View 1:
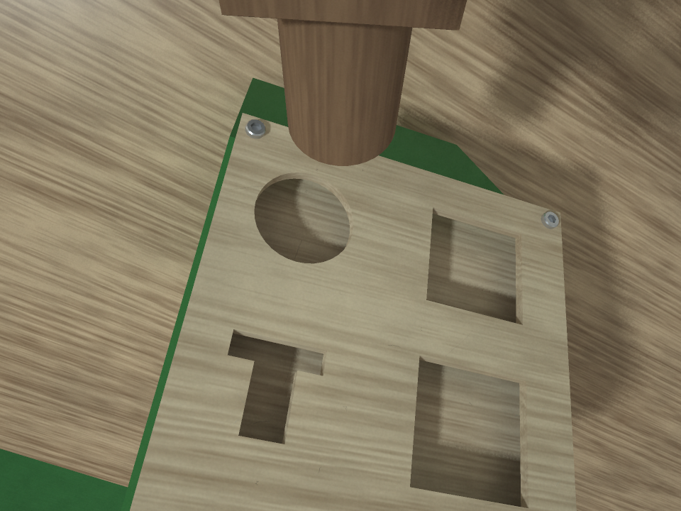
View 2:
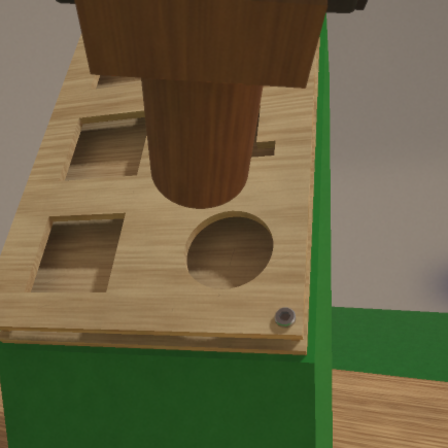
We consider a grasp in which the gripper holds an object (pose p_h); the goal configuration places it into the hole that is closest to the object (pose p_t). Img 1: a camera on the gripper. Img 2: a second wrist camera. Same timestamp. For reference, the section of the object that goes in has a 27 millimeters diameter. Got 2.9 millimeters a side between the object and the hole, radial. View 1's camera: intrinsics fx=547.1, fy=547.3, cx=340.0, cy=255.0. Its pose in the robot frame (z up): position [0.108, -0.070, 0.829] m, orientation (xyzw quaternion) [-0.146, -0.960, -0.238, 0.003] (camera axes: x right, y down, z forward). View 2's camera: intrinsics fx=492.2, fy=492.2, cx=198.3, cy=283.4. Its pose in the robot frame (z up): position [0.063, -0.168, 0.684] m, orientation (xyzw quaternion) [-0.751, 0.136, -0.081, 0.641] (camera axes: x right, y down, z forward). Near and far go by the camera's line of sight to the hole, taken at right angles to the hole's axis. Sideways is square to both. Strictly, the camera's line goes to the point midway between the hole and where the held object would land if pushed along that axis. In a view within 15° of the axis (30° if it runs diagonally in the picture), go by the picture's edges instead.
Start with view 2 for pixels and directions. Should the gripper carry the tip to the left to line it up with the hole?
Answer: Yes

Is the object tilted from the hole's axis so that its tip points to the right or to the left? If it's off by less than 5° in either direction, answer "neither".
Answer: Left

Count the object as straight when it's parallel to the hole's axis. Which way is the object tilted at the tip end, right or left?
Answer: Left

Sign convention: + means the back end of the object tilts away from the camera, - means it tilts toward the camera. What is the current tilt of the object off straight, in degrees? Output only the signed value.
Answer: -6.8

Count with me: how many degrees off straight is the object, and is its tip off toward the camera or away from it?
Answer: 6.8 degrees, away from the camera.

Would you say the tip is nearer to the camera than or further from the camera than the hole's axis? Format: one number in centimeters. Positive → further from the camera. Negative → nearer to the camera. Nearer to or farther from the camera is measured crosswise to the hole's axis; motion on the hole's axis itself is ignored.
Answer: -0.29

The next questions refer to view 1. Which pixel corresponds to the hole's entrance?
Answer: [305, 216]

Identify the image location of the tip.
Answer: [341, 127]

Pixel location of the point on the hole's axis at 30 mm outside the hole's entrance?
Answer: [332, 166]

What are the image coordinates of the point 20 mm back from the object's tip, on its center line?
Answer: [343, 67]

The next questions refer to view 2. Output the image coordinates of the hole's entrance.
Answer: [227, 248]

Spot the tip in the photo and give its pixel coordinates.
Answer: [199, 173]

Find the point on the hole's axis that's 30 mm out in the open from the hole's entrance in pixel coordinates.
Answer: [206, 197]

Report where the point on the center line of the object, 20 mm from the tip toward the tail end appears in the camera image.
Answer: [201, 119]

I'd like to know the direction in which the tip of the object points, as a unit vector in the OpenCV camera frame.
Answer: [-0.02, 0.45, 0.89]

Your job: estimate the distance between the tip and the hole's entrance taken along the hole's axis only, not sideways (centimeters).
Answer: 4.38

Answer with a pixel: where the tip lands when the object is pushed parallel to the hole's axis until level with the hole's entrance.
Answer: [232, 253]

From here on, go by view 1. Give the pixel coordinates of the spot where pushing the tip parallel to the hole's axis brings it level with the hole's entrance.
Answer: [300, 208]

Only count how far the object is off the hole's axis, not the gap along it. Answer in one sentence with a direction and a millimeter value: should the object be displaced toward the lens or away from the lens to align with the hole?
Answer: It should be displaced 1.8 mm toward the lens.

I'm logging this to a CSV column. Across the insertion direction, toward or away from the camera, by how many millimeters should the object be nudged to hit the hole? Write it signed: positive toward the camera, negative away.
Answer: 1.8
